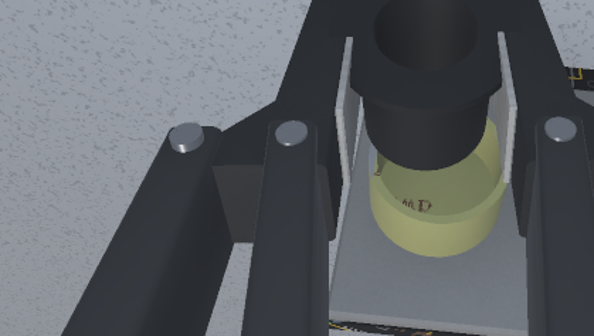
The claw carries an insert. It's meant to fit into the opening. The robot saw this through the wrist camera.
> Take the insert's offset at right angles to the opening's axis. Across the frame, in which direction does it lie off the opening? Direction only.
left
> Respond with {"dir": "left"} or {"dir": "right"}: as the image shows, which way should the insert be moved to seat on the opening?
{"dir": "right"}
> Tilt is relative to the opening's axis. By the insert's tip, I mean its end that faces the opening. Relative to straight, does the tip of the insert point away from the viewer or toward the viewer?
away
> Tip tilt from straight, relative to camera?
2° away from the camera.
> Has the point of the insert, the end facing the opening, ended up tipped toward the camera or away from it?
Away from it
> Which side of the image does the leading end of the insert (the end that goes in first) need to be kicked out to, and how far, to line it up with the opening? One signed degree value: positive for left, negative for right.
2°
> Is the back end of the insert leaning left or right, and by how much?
Left, 2°
